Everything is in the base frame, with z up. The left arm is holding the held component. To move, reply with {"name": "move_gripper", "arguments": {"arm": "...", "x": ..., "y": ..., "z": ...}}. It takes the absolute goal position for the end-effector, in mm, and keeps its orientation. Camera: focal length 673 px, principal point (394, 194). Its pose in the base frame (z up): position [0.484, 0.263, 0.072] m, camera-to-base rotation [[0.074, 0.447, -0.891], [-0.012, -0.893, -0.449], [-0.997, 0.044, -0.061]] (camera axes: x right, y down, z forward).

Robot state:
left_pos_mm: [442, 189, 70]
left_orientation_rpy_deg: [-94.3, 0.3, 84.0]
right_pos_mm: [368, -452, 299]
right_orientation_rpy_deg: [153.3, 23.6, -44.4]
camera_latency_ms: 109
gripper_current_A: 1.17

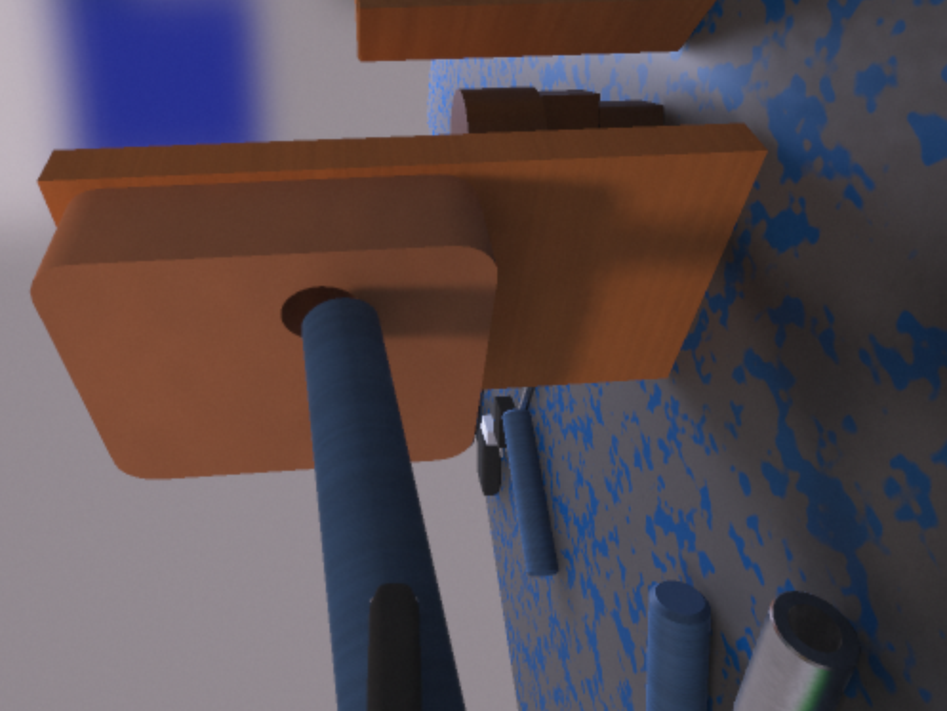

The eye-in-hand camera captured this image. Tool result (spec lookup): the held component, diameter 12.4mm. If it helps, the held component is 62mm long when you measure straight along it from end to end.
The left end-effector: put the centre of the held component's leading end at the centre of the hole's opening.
{"name": "move_gripper", "arguments": {"arm": "left", "x": 440, "y": 189, "z": 73}}
